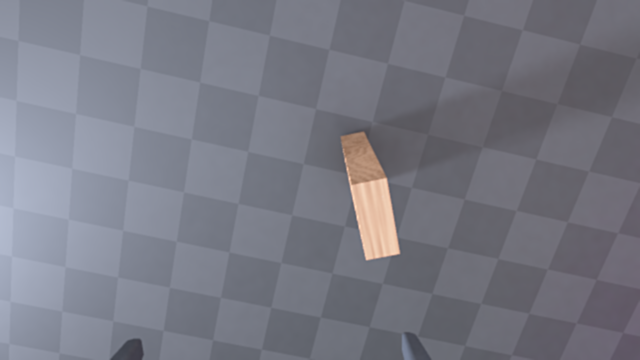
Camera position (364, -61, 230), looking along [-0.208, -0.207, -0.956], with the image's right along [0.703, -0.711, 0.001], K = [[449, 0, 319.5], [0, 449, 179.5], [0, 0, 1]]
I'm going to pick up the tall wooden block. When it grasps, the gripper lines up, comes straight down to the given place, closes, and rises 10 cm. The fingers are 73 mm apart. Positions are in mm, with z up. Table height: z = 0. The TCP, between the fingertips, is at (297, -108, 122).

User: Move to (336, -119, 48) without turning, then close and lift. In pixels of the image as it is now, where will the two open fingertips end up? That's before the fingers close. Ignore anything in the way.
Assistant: (284, 192) and (454, 188)

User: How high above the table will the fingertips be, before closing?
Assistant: 48 mm

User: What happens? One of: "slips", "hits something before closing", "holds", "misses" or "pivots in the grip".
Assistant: holds

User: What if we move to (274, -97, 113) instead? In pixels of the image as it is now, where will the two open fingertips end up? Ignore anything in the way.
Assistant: (78, 349) and (315, 344)

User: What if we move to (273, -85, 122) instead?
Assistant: (24, 350) and (282, 344)

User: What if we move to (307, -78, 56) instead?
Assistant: (158, 182) and (339, 177)

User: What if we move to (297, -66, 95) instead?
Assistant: (68, 214) and (296, 208)

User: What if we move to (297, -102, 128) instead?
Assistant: (115, 348) and (390, 341)
